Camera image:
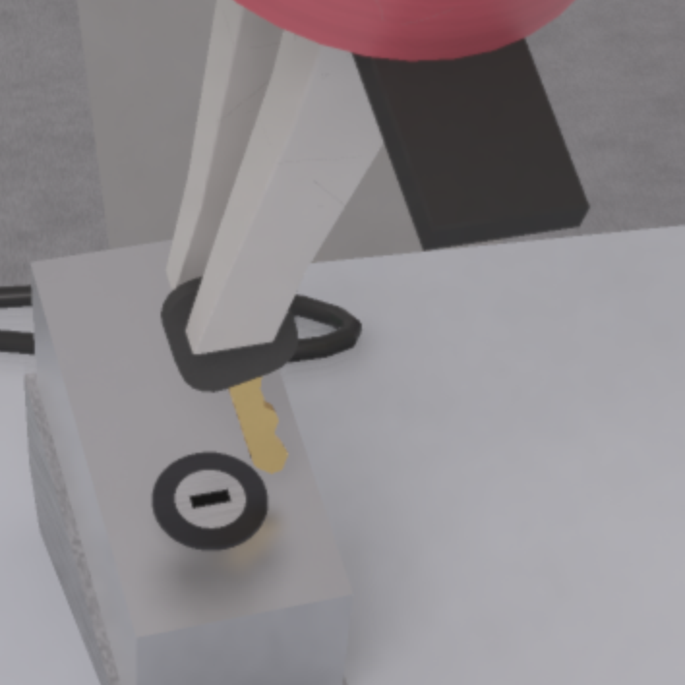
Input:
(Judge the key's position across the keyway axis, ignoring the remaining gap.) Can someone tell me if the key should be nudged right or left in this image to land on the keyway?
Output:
It should be nudged left.

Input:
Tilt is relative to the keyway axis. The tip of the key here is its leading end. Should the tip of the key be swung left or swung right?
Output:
It should be swung left.

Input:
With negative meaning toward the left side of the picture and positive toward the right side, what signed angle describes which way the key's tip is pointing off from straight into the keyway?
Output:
+16°

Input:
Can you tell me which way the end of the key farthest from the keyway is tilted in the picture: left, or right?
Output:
Left

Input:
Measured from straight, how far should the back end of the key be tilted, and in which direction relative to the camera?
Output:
14°, toward the camera

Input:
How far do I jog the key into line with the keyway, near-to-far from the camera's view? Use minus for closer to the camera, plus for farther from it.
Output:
-3 mm
